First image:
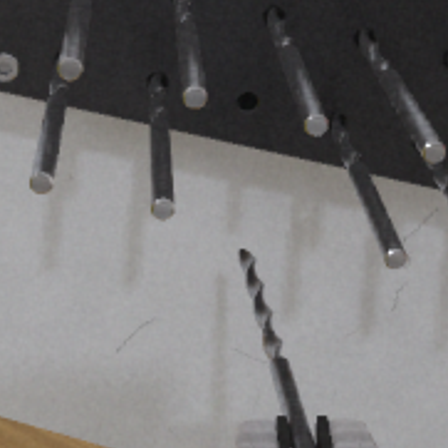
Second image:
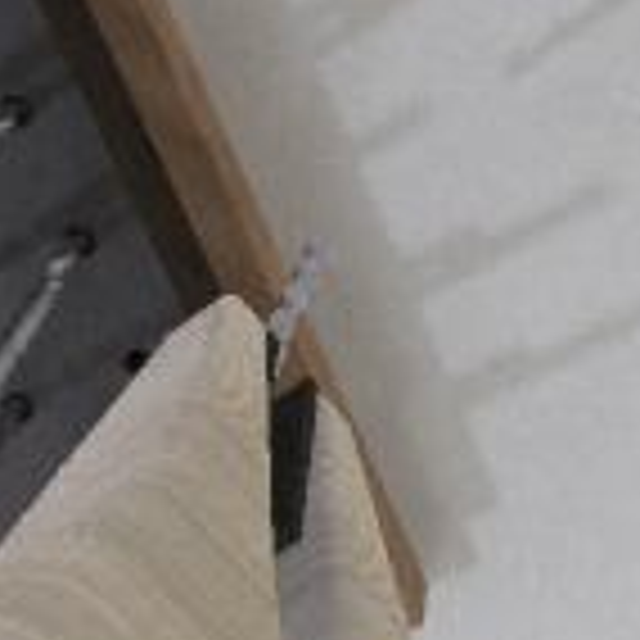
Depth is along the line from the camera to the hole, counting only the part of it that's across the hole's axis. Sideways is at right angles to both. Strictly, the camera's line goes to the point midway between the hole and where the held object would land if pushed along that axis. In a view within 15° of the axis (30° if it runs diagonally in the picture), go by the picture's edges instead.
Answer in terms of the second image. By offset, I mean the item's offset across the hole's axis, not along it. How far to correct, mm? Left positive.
15 mm
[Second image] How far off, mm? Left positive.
-15 mm
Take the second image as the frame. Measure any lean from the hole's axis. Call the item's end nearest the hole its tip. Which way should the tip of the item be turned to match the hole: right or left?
Left
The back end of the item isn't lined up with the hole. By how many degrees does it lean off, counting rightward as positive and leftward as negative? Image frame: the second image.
-4°
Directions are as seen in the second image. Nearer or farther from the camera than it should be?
nearer
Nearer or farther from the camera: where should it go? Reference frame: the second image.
farther
